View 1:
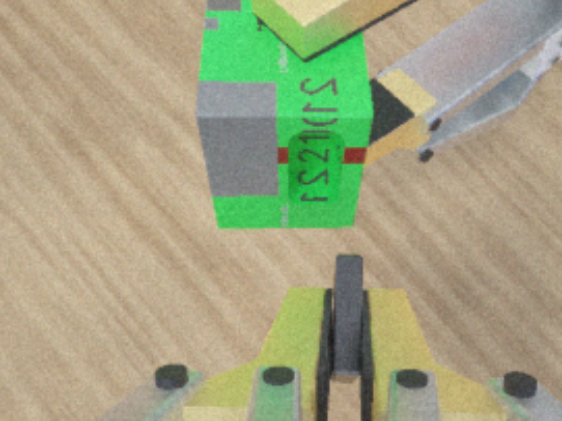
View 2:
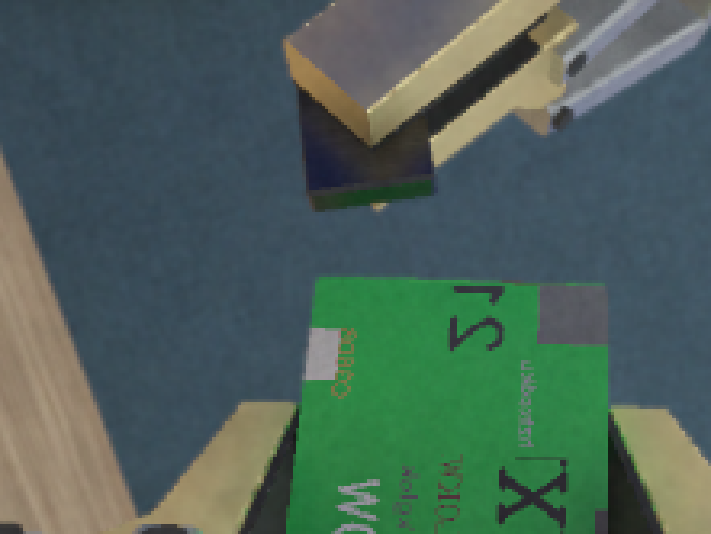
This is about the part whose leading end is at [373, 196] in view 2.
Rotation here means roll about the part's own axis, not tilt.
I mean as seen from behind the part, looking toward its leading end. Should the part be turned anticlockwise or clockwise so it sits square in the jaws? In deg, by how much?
Anticlockwise, 3°

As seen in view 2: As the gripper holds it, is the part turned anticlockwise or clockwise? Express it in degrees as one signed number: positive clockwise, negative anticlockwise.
-3
